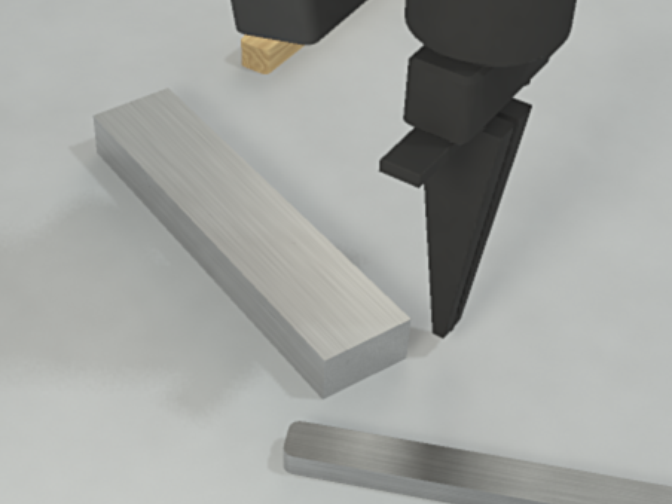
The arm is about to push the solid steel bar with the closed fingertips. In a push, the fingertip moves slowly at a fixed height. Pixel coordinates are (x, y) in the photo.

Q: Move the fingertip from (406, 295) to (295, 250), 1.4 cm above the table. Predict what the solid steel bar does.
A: It slides, and turns clockwise by about 10° (seen from above).
